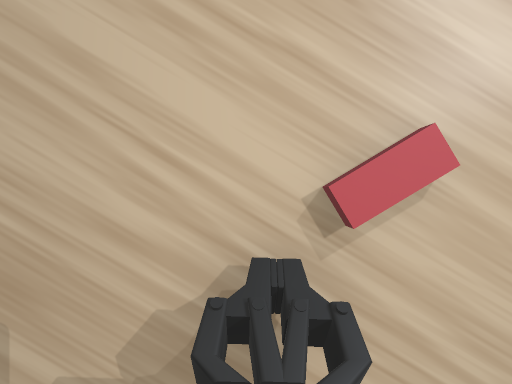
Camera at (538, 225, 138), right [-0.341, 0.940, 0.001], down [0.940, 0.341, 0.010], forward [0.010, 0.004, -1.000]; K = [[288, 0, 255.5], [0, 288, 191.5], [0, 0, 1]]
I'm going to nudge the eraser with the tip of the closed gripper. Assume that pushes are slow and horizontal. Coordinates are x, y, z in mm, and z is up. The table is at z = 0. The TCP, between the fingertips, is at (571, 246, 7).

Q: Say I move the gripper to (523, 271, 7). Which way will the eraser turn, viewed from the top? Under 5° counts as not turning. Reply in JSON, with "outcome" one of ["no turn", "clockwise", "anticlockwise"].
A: {"outcome": "no turn"}
